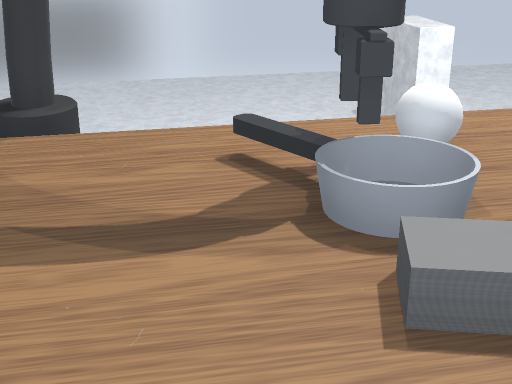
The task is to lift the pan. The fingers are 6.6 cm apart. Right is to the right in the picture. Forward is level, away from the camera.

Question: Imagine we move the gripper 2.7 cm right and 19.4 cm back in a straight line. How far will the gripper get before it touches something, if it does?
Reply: All the way
